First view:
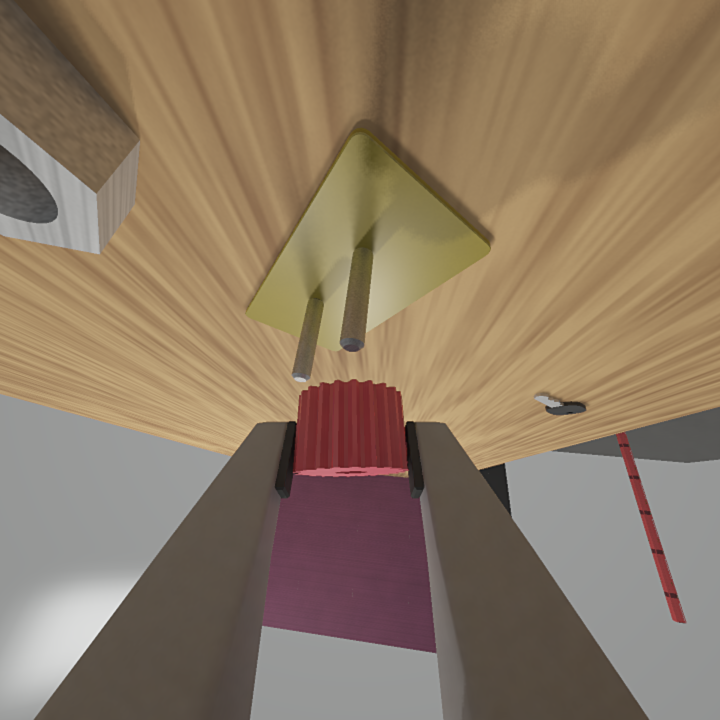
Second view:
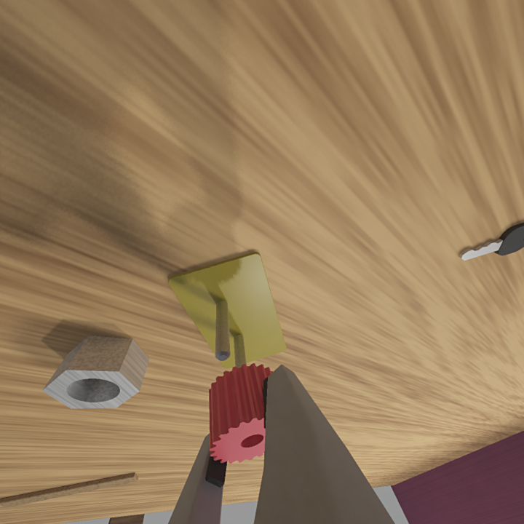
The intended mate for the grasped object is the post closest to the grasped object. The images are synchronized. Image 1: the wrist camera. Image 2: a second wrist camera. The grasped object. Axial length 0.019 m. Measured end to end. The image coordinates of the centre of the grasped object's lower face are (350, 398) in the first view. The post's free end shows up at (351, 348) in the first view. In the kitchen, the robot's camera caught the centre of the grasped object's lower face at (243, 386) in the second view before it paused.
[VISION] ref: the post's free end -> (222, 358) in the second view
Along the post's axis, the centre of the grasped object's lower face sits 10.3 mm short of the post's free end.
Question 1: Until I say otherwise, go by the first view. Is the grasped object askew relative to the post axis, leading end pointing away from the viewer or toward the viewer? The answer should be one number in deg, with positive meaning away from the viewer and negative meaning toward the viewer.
1

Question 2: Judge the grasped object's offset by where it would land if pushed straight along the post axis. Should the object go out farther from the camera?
No

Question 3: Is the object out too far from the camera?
Yes

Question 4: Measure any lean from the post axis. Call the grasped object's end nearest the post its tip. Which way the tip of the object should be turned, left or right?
It should be turned to the right.

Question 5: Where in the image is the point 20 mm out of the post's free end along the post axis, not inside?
(341, 425)

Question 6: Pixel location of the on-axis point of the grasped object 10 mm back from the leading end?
(351, 435)

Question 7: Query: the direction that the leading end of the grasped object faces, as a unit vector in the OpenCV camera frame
[-0.02, -0.90, 0.44]

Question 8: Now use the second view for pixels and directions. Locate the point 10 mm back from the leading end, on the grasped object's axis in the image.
(247, 412)

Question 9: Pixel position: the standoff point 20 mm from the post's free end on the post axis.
(223, 410)

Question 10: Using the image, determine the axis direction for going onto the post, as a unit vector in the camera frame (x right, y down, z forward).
[-0.17, -0.53, 0.83]

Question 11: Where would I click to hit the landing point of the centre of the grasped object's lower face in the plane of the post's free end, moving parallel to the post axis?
(240, 362)

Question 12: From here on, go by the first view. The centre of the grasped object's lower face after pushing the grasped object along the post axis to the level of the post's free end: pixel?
(354, 364)

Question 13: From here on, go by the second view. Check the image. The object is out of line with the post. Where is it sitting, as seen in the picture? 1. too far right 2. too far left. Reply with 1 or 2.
1

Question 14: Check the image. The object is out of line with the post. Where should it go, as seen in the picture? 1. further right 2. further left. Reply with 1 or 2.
2
